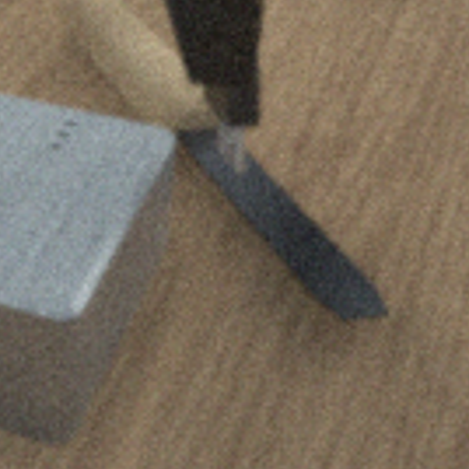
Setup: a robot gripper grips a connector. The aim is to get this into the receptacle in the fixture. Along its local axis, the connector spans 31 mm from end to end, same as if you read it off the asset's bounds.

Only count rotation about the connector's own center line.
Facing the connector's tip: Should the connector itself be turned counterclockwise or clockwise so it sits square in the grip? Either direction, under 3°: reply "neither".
counterclockwise
